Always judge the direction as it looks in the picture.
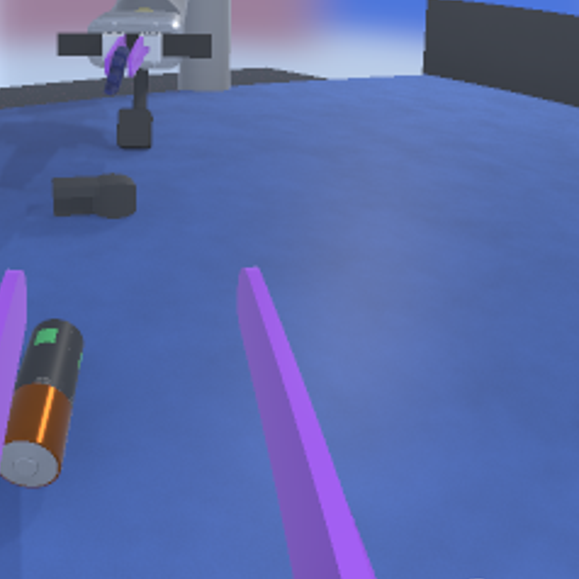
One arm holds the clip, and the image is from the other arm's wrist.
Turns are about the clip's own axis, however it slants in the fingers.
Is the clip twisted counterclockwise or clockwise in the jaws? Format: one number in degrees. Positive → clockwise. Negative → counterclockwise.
15

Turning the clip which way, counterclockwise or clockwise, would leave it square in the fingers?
Counterclockwise
